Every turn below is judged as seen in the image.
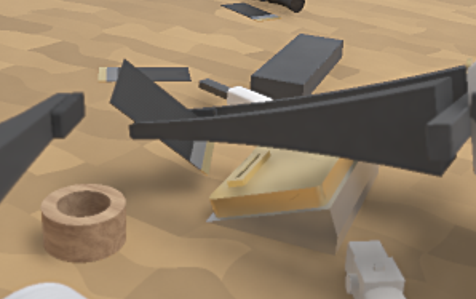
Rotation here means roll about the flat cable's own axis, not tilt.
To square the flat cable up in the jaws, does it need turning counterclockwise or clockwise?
counterclockwise
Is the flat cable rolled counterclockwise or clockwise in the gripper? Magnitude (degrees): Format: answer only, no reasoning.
11° clockwise
